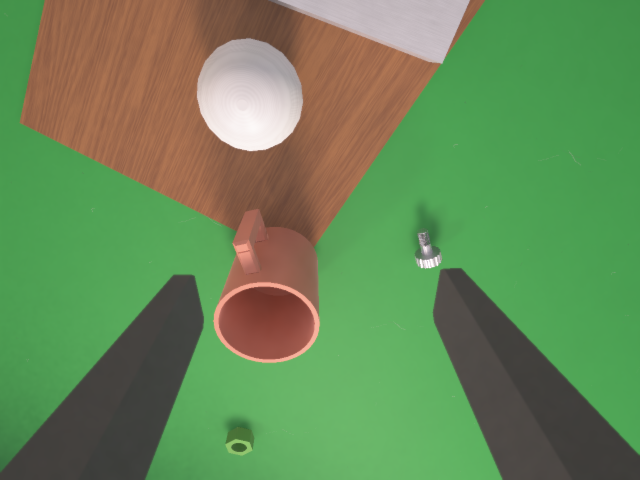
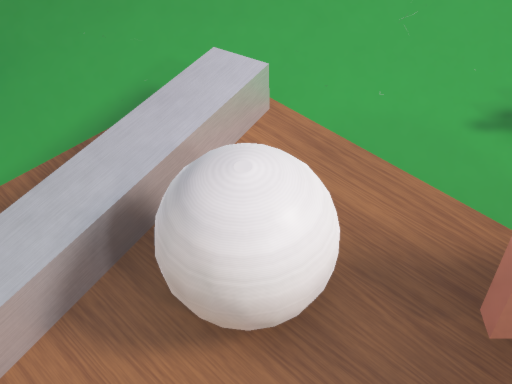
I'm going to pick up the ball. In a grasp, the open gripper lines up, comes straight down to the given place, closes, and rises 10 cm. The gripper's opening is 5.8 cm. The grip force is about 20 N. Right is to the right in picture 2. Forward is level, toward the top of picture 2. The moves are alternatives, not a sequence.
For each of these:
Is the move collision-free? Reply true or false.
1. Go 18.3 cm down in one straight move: false
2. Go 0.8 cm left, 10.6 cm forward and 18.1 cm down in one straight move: true
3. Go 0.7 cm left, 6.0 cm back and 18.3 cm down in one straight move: false
